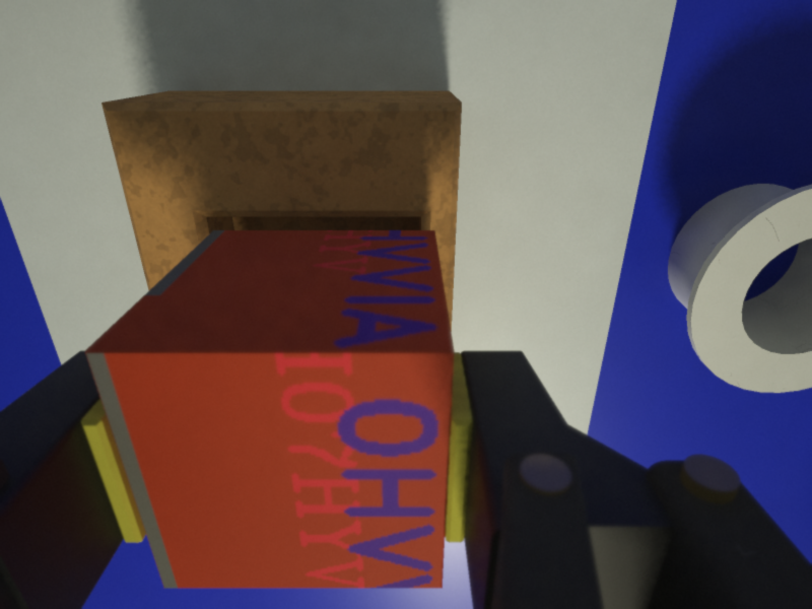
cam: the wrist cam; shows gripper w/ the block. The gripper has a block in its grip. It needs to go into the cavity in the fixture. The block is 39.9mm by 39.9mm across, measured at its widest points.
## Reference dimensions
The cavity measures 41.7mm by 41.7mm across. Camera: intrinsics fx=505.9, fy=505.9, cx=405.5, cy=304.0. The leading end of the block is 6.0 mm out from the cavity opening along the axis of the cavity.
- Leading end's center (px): (331, 326)
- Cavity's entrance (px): (320, 315)
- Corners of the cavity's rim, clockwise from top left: (203, 219), (421, 219), (419, 396), (236, 396)
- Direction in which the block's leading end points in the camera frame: [0.00, -0.45, 0.89]
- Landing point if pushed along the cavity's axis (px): (335, 312)

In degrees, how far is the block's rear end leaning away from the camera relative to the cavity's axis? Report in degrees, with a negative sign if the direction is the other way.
0

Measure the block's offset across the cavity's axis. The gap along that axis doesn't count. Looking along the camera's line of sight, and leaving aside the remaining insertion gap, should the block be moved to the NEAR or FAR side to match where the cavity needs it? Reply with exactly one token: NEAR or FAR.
FAR

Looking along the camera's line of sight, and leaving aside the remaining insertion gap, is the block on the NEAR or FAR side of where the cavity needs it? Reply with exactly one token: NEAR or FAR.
NEAR

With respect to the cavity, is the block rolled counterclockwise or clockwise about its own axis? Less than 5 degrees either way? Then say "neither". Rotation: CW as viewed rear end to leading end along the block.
neither
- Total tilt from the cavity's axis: 0 degrees
